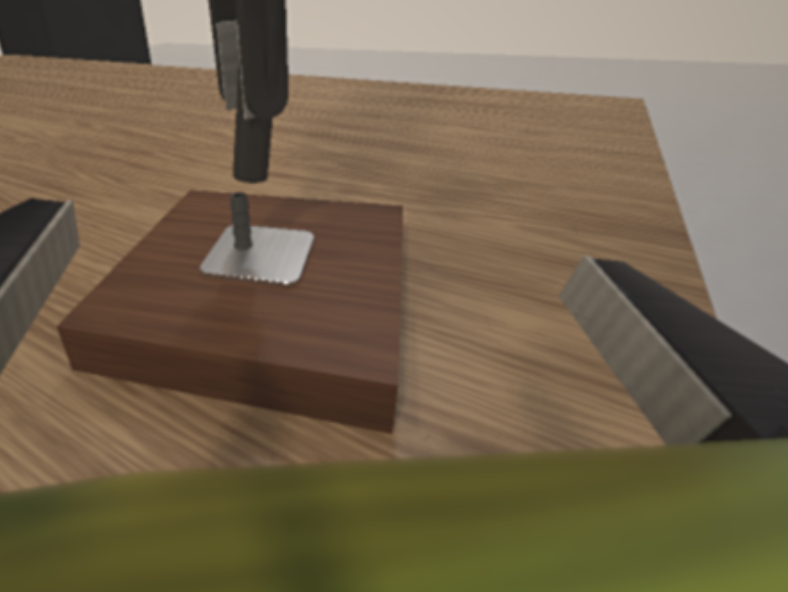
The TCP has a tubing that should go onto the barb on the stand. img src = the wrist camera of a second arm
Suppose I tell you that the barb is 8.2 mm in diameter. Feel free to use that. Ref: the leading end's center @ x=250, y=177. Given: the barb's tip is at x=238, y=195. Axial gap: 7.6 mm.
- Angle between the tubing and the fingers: 10°
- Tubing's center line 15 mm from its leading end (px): x=252, y=140
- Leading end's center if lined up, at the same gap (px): x=237, y=177
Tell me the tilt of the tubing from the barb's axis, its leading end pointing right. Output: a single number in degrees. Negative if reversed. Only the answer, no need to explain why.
-8
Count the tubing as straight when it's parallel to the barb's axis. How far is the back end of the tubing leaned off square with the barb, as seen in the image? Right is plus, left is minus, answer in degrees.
8°
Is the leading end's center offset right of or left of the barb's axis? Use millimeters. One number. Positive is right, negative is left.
5
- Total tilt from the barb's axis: 9°
